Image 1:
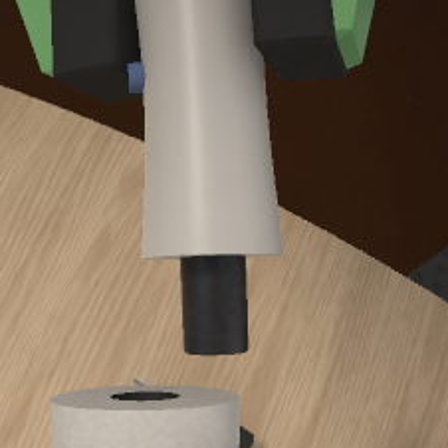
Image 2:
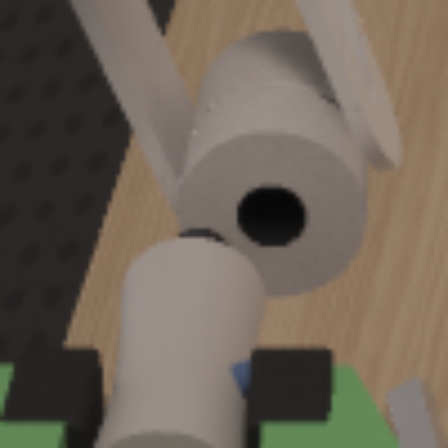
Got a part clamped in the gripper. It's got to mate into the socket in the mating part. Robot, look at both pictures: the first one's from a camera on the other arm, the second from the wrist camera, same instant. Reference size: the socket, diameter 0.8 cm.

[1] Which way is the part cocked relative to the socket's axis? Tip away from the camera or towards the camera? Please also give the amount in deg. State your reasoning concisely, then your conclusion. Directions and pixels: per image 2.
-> Tip at x=200, y=255
30 mm back along its center line: x=180, y=395
If it were straight, that would be at x=175, y=407
The difference has a component of 12.1 px towards the camera
At about 8.29 px/mm, that's 12.1 / 8.29 = 1.5 mm
Its back end leans asin(1.5 / 30) = 3° that way, so its tip points away from the camera
Answer: 3° away

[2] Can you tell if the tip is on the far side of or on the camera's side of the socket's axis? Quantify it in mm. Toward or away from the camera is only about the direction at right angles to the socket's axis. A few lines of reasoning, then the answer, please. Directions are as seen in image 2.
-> Image 2: tip at x=200, y=255, socket at x=271, y=216
Image 1: tip at x=216, y=351, socket at x=145, y=396
Let g be the gap along the axis, d the offset away from image 2's camera, and s the offset to the right in image 2
s ≈ -7.3 mm
In image 2 it looks 5.2 mm out along the axis: 0.49 g + 0.87 d + 0.03 s = 5.2
In image 1 it looks 4.8 mm out along the axis: 0.99 g + 0.11 d + 0.07 s = 4.8
Solving: g = 5.0 mm, d = 3.4 mm
Answer: 3.4 mm to the far side
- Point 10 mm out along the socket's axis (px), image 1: x=143, y=307
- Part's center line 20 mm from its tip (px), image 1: x=209, y=173
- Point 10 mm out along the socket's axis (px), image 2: x=266, y=261
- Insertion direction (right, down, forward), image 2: [0.02, -0.54, 0.84]
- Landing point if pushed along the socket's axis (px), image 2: x=204, y=233
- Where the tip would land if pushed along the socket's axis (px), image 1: x=216, y=396
